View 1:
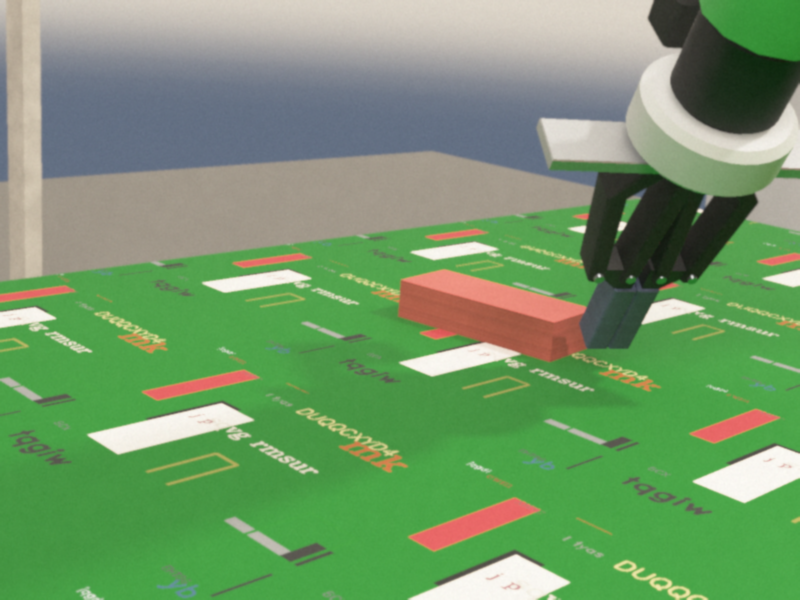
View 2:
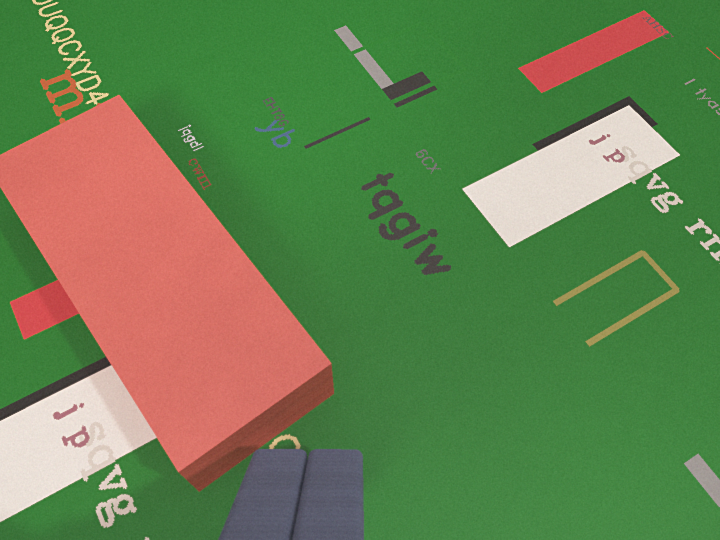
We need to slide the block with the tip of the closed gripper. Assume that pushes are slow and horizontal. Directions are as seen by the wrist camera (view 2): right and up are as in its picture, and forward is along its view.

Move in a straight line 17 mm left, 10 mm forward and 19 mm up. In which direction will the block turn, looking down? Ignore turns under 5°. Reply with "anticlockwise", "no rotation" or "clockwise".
no rotation

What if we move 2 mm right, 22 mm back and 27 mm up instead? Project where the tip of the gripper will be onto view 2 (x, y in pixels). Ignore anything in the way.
[307, 369]

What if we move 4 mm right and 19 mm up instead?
[327, 395]
